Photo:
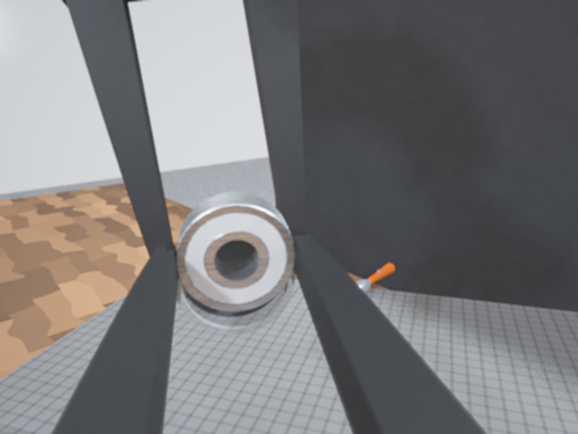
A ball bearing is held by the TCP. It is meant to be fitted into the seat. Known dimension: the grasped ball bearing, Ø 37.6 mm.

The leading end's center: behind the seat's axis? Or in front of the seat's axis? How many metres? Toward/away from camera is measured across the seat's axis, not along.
In front, 0.015 m
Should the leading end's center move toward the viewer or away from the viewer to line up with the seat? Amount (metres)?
Away, 0.015 m
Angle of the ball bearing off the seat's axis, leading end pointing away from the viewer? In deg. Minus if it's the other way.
-4
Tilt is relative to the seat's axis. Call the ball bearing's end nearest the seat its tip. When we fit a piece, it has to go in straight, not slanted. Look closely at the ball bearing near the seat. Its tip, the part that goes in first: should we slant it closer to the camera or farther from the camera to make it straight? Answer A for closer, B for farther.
B
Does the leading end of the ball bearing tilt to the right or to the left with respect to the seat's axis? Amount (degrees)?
Right, 1 deg
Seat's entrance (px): (235, 282)
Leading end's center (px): (234, 245)
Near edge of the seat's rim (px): (227, 232)
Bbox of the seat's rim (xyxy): [180, 231, 288, 329]
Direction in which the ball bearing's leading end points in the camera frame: [-0.16, -0.36, 0.92]
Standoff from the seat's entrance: 0.003 m
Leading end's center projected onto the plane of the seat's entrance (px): (234, 241)
